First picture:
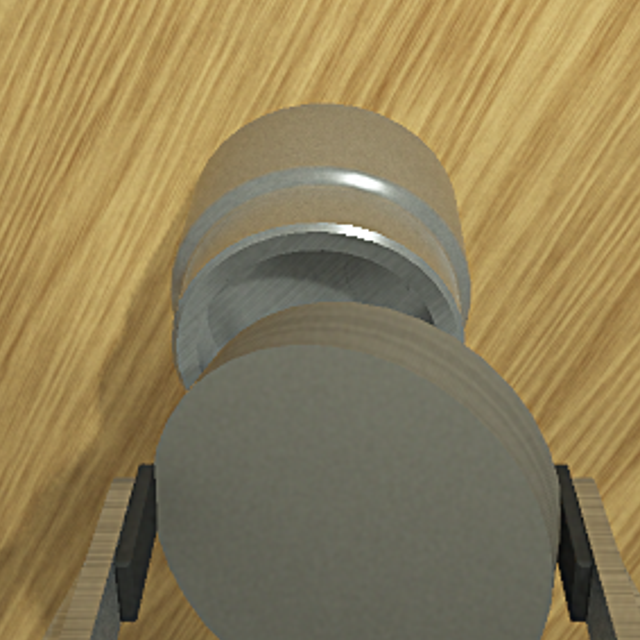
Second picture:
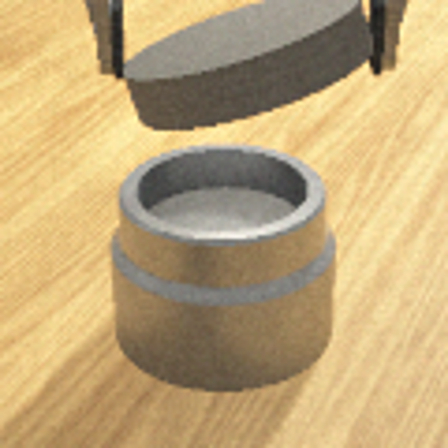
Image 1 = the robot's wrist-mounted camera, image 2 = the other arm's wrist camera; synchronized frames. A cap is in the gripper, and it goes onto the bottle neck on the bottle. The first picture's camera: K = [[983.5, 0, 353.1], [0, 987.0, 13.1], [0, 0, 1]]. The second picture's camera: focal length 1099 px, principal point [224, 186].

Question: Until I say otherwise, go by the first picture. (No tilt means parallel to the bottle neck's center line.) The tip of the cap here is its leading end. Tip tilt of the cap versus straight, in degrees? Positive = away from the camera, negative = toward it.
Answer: +8°
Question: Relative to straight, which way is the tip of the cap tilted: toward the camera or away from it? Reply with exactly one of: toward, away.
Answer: away
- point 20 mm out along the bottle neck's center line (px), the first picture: [313, 447]
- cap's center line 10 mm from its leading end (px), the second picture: [241, 38]
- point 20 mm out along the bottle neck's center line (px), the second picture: [221, 108]
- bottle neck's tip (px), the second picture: [222, 187]
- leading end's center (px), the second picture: [254, 81]
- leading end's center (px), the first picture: [365, 480]
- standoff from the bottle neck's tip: 26.2 mm
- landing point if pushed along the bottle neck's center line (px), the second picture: [254, 186]
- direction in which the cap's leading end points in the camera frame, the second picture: [0.30, 0.90, 0.33]
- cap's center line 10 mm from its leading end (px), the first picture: [343, 530]
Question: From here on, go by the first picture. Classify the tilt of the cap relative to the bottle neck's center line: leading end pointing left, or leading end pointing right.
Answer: right
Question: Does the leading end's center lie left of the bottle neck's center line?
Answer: no
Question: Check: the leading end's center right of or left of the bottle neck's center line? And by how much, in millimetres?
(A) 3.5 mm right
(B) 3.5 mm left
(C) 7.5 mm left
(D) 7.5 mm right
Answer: D
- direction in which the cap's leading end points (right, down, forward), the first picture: [0.29, -0.20, 0.94]
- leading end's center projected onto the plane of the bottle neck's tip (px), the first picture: [363, 352]
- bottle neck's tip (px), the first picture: [318, 353]
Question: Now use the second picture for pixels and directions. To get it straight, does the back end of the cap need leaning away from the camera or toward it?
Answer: Toward the camera
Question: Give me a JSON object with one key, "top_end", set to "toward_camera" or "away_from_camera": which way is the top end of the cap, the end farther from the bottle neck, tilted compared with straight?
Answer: {"top_end": "away_from_camera"}
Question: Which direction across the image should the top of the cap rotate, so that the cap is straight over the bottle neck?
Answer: Right
